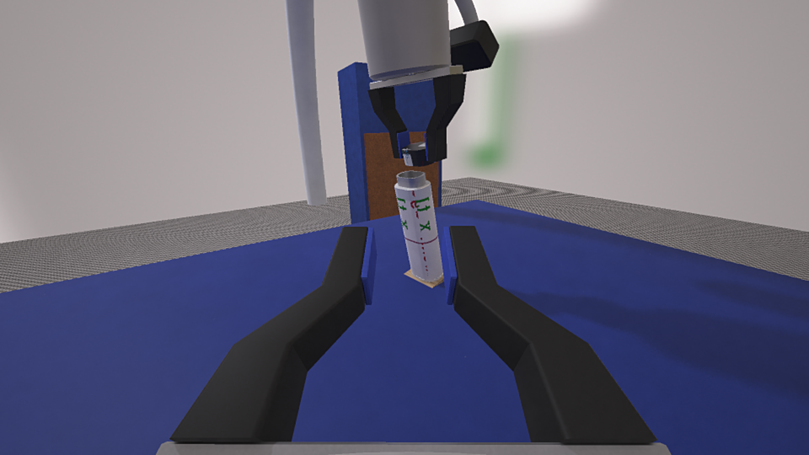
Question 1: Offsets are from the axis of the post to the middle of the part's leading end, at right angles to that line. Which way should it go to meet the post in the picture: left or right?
Left
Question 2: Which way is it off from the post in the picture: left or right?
Right
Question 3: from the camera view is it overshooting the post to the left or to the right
to the right
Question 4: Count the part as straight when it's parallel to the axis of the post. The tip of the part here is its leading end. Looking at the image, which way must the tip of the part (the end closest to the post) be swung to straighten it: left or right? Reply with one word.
left
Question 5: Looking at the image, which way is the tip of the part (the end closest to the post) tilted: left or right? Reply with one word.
right
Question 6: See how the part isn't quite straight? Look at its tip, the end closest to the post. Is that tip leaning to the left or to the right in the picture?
Right
